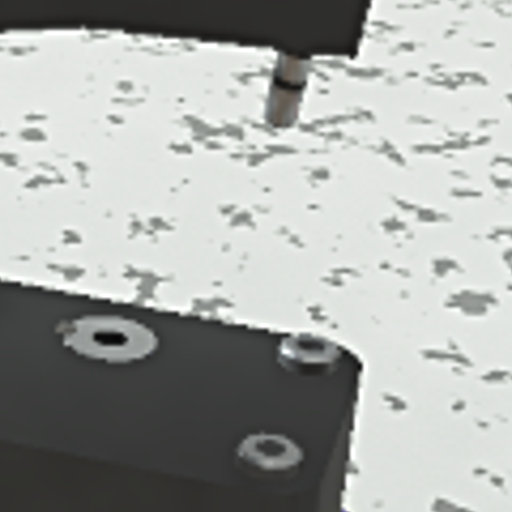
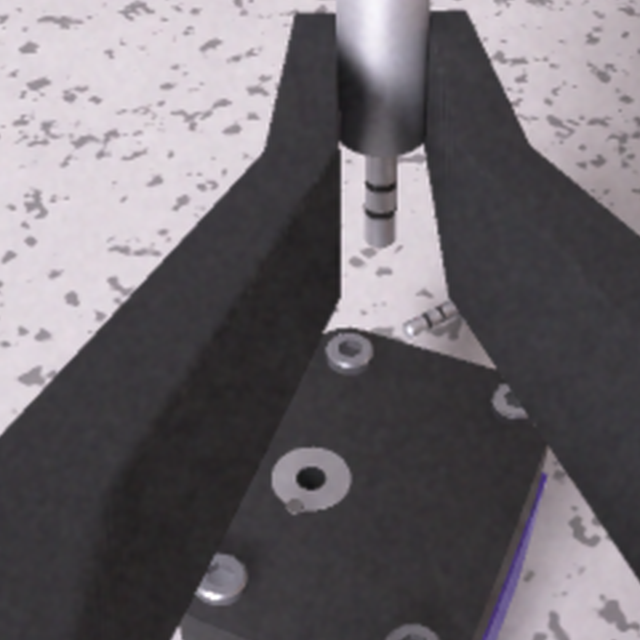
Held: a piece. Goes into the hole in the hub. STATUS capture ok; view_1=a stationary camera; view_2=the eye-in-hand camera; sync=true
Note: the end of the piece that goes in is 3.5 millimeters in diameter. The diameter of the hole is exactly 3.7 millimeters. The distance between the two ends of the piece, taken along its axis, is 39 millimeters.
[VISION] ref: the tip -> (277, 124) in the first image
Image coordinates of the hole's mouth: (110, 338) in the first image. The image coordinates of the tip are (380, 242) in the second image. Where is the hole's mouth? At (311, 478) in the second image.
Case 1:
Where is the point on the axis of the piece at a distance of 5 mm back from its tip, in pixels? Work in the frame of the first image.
(289, 77)

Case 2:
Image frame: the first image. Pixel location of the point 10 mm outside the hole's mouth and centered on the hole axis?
(119, 251)

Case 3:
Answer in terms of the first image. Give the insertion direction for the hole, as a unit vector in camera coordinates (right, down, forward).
[-0.08, 0.91, 0.41]

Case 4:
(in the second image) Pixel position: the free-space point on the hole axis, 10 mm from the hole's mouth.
(310, 429)

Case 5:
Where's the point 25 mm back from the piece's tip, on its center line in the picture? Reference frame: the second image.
(382, 40)

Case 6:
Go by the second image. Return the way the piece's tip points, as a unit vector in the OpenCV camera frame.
[0.02, 0.90, 0.44]

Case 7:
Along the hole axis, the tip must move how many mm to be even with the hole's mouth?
27.8 mm

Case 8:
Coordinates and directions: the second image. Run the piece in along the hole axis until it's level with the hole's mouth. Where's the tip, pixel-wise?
(371, 398)

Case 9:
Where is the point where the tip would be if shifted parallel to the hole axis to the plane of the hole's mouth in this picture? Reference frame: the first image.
(246, 374)

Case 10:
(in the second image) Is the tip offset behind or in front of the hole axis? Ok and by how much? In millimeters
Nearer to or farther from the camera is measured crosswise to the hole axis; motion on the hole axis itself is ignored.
Behind, 12.9 mm

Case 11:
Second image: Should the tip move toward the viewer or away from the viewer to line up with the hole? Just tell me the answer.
Toward

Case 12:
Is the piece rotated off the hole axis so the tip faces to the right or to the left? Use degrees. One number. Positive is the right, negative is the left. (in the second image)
1.3

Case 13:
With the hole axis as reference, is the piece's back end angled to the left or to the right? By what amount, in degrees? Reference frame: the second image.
Left, 1.3°

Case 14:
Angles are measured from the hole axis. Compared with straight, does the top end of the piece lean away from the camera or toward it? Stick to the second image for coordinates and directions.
away

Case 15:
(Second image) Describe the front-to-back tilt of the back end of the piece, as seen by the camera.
Leaning away from the camera

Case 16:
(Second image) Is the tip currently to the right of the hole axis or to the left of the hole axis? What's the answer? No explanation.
Right

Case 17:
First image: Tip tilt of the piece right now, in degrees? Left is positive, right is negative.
+6.7°

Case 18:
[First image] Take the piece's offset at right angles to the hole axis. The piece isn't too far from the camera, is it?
No, it isn't.

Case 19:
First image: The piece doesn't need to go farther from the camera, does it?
Yes, it does.
